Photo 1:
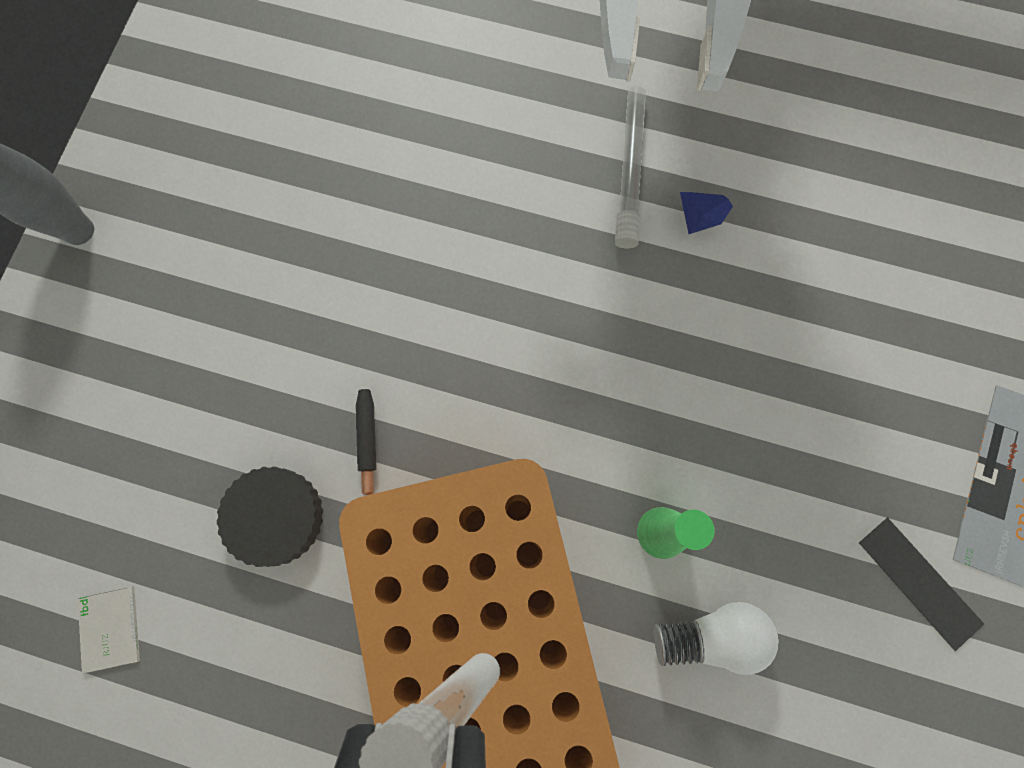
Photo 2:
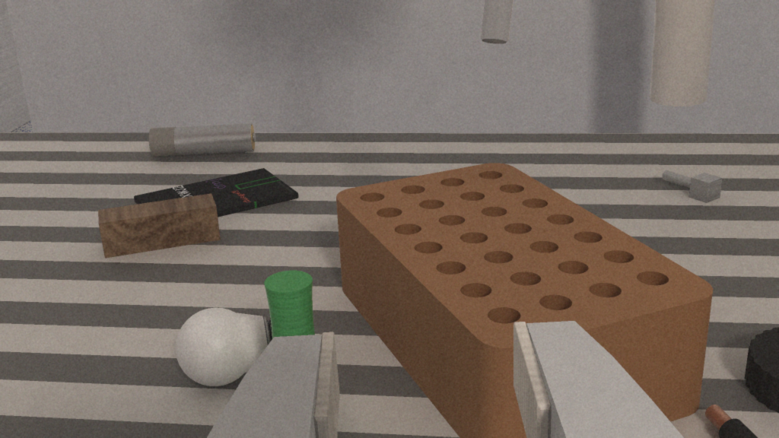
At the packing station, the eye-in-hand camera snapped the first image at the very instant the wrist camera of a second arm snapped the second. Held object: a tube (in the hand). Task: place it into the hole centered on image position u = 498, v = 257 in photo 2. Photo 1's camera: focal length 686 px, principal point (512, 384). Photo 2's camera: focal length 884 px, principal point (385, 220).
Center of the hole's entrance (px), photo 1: (493, 615)
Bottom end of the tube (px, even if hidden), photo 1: (483, 670)
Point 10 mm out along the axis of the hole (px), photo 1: (492, 618)
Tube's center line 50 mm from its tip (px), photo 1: (445, 711)
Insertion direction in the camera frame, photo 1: [0.01, 0.23, 0.97]
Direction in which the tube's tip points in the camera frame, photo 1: [0.11, 0.24, 0.96]
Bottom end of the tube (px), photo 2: (494, 41)
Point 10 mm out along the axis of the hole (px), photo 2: (498, 231)
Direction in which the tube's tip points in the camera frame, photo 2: [-0.06, 0.92, 0.39]
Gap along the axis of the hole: 75.0 mm
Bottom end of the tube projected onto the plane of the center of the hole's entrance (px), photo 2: (492, 248)
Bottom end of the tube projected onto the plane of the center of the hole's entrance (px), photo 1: (493, 635)

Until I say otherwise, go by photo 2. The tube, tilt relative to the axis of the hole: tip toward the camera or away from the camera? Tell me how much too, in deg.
Toward, 1.1 degrees

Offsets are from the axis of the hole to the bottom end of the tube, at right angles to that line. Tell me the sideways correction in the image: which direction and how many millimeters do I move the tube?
Right, 2.1 mm

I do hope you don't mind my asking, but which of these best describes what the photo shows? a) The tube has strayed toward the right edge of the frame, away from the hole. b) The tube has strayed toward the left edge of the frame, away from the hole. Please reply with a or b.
b

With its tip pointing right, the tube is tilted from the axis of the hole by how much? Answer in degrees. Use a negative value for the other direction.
-5.8

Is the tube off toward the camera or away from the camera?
away from the camera

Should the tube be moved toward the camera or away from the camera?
toward the camera
